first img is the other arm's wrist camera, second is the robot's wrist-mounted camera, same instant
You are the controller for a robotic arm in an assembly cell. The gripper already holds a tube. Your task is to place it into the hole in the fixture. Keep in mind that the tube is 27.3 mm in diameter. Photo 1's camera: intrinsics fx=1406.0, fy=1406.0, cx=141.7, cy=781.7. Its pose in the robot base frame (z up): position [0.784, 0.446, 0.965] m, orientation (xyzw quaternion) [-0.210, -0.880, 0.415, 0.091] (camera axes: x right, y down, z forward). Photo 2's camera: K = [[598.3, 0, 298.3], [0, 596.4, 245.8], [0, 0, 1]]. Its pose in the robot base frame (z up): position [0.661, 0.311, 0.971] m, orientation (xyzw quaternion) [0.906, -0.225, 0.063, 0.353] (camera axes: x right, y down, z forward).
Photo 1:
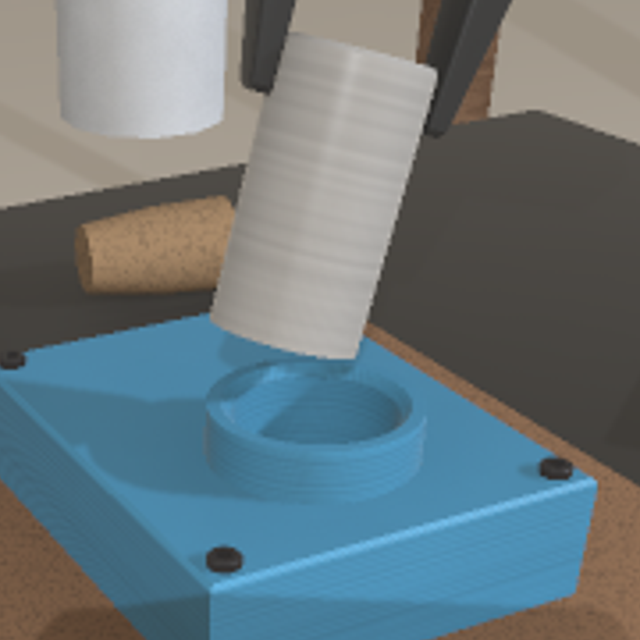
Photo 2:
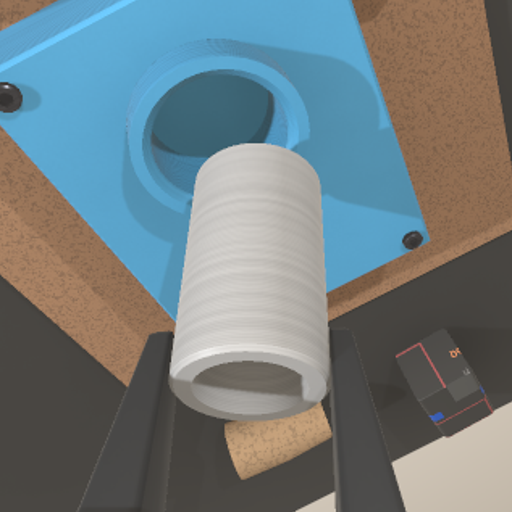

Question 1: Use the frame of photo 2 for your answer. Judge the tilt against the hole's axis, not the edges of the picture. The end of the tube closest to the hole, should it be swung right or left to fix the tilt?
It should be swung left.
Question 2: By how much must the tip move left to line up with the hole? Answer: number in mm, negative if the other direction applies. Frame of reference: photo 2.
4
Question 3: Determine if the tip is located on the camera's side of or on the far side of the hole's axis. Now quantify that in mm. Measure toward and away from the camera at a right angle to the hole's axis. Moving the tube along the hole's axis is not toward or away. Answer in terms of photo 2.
8 mm to the far side
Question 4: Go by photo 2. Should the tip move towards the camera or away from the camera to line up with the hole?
Towards
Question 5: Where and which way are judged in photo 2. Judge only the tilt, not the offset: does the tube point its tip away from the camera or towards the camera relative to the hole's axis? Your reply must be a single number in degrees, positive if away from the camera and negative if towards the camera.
-7
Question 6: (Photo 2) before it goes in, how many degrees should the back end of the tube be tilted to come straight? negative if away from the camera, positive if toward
+7°
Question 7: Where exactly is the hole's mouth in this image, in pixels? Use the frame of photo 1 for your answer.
(316, 401)
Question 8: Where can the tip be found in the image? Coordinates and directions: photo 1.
(282, 336)
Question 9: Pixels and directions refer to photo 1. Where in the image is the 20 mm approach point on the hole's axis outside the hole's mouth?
(323, 292)
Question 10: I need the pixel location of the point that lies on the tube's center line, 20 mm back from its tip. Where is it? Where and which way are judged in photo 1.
(313, 221)
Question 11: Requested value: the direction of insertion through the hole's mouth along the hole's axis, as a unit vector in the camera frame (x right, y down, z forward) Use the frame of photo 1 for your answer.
[0.01, 0.77, 0.64]
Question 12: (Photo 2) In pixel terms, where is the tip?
(258, 191)
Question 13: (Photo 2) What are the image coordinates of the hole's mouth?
(223, 144)
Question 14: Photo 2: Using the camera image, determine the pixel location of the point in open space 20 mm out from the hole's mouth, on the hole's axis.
(241, 194)
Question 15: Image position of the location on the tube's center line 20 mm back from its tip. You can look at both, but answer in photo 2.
(255, 262)
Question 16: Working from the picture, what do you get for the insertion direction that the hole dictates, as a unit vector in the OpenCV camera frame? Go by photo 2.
[-0.27, -0.61, 0.74]
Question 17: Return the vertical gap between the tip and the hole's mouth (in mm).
10
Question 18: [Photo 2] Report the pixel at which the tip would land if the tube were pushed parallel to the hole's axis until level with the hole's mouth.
(249, 168)
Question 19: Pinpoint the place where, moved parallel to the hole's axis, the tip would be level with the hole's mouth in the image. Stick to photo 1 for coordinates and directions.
(280, 386)
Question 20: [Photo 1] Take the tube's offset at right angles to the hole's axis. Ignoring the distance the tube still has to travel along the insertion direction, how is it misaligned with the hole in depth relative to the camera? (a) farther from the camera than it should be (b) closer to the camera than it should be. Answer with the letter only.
a
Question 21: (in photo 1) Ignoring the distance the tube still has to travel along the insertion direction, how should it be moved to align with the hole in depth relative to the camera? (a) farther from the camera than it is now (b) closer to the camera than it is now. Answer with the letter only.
b
